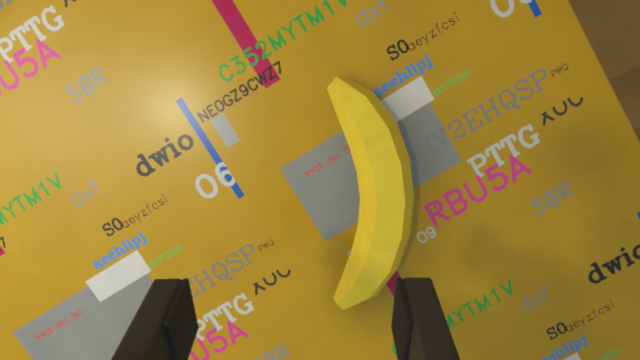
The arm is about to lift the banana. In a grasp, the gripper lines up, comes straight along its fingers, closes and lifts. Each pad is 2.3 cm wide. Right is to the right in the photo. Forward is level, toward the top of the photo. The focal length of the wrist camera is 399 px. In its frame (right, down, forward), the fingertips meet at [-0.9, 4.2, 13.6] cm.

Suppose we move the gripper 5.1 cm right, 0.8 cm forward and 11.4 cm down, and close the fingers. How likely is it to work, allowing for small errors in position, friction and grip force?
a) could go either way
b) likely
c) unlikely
b
